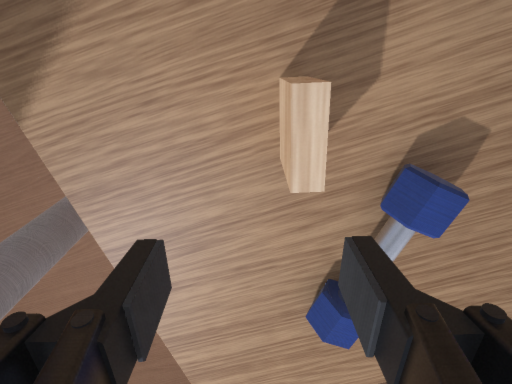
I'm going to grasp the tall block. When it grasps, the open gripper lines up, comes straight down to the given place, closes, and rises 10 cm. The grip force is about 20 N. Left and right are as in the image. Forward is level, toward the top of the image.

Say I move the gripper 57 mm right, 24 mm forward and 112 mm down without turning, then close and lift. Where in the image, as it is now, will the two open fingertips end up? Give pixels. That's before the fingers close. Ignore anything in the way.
(290, 130) and (380, 129)

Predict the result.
A finger hits the tall block on the way in.
